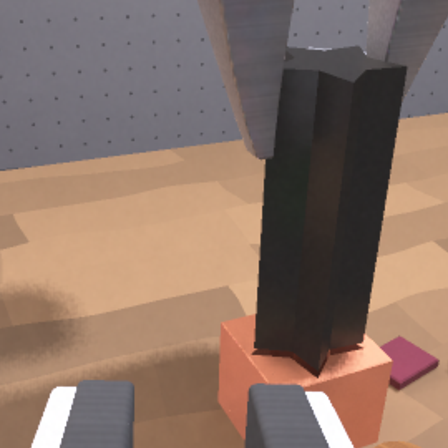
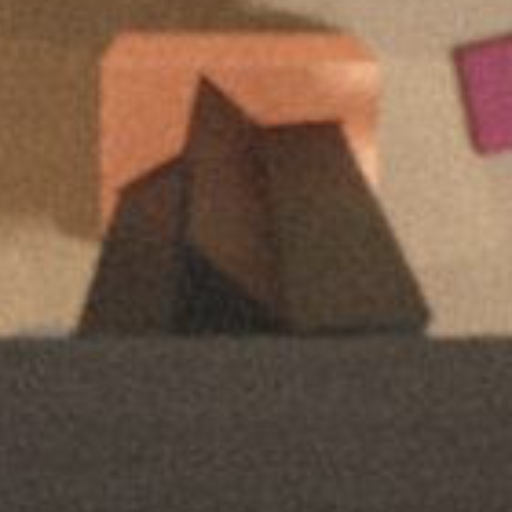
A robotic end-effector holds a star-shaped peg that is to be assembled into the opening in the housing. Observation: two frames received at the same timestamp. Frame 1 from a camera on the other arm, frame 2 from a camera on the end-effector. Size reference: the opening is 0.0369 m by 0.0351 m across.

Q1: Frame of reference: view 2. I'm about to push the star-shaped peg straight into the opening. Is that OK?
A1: Yes. It's lined up and straight, so guide it straight in.
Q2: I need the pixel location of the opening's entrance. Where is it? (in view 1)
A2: (304, 340)
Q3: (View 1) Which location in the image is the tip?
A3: (305, 334)
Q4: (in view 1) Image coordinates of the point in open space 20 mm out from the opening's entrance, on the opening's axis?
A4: (309, 288)
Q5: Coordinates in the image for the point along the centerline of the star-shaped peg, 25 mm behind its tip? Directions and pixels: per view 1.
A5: (312, 268)
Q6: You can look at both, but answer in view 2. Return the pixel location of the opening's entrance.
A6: (239, 191)
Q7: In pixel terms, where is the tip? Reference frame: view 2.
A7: (240, 196)
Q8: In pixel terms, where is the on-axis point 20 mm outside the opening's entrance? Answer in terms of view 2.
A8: (242, 226)
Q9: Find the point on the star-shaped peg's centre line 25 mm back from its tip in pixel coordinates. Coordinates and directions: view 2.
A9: (243, 241)
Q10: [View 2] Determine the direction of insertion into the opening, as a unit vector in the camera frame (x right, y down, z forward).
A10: [0.00, -0.23, 0.97]
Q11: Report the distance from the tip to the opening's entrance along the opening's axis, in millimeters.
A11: 2.2
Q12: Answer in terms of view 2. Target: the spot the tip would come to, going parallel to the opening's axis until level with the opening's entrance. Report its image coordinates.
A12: (240, 192)
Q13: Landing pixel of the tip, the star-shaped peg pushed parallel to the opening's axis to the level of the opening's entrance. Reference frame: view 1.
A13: (304, 340)
